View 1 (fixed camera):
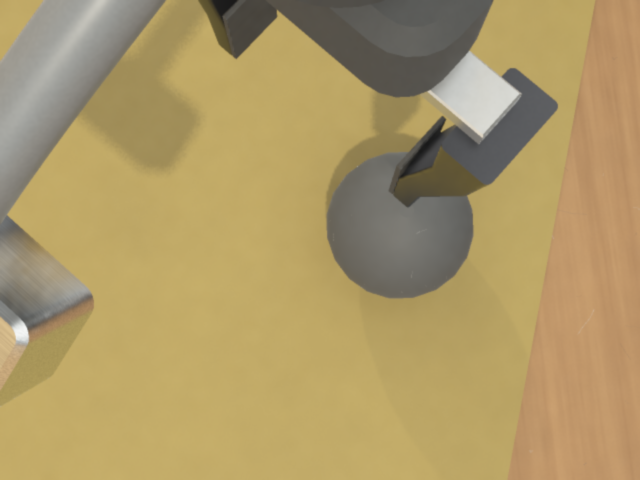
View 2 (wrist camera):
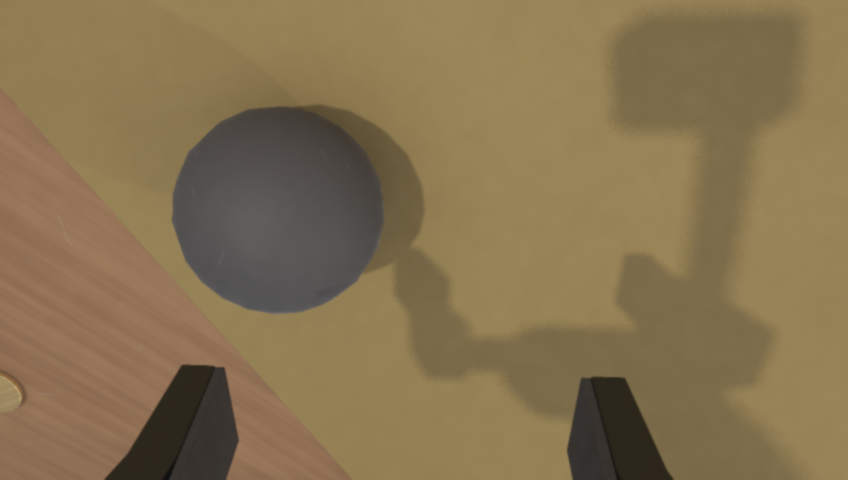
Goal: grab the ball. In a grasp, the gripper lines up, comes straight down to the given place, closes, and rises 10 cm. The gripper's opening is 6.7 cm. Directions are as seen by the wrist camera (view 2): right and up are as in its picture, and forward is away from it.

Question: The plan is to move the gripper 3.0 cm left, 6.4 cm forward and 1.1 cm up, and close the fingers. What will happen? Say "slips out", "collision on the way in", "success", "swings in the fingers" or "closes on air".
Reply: slips out

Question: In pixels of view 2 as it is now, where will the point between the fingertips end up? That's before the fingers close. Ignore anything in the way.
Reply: (305, 316)

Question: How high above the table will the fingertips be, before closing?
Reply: 4.5 cm

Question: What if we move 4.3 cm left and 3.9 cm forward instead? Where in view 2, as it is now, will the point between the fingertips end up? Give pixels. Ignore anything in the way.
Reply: (237, 370)

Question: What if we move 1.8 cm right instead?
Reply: (492, 409)

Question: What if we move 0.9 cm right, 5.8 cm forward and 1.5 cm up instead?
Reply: (441, 302)

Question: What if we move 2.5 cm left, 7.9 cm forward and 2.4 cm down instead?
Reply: (330, 421)

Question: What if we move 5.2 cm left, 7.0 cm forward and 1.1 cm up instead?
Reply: (238, 314)

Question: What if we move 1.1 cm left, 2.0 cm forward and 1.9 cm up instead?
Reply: (355, 304)

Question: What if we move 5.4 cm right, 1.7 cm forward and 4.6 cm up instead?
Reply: (647, 183)

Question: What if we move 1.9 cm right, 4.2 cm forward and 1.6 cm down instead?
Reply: (482, 430)
